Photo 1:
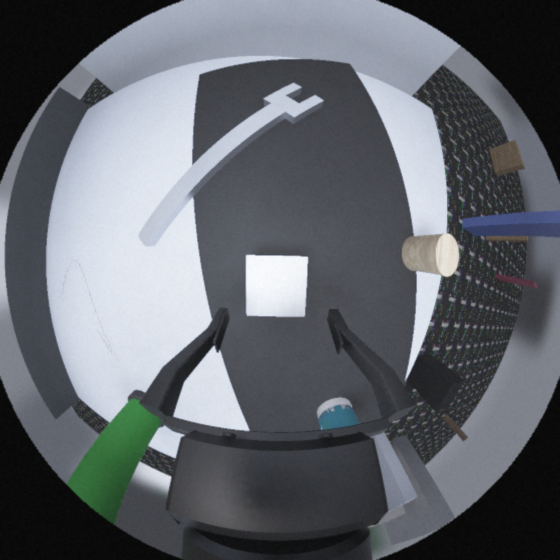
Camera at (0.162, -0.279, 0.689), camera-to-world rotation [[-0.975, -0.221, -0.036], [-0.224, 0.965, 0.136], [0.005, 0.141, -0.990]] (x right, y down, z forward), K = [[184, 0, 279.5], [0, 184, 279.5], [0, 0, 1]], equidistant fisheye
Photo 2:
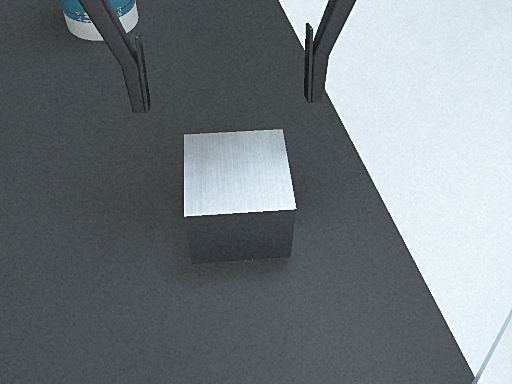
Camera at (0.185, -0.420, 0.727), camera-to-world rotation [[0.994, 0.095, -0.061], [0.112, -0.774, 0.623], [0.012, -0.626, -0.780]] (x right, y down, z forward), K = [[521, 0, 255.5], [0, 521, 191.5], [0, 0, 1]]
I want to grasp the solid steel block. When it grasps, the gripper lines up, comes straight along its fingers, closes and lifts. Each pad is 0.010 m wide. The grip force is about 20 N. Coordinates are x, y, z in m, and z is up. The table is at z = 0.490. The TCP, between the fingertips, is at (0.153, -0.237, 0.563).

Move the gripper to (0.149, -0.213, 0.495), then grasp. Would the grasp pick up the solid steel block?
No.

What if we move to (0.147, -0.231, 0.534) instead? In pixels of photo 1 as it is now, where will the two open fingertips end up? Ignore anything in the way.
(242, 311) and (323, 311)

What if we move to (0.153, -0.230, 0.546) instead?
(232, 315) and (320, 316)
